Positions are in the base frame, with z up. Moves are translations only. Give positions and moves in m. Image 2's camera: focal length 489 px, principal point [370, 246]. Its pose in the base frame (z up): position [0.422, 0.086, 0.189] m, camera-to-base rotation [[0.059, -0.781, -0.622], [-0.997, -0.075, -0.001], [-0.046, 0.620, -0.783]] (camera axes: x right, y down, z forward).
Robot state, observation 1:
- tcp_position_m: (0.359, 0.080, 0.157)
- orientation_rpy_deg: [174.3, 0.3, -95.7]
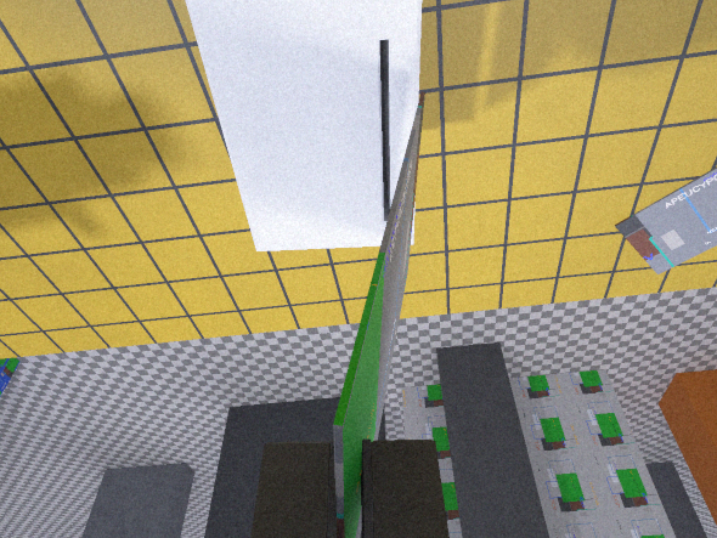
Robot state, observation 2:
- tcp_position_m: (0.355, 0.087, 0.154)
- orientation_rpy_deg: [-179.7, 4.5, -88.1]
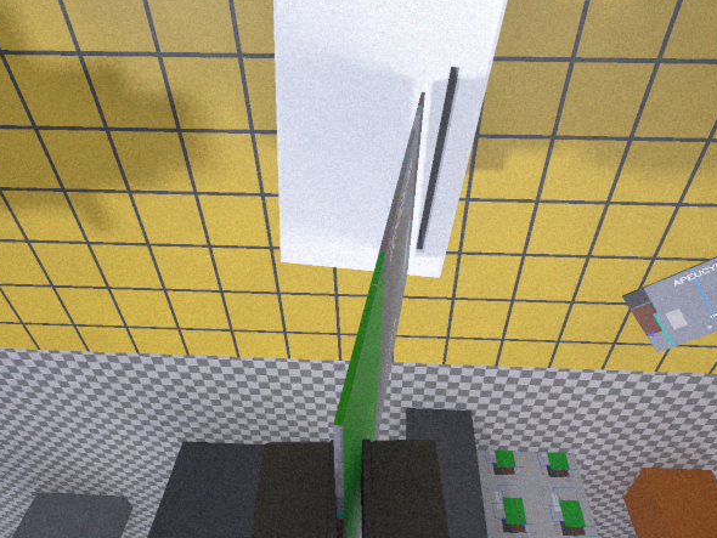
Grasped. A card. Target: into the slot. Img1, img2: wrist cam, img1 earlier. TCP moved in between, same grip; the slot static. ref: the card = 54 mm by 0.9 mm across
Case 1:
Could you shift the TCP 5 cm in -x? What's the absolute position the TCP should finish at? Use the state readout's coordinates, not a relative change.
(0.305, 0.087, 0.154)
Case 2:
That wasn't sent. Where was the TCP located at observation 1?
(0.359, 0.080, 0.157)
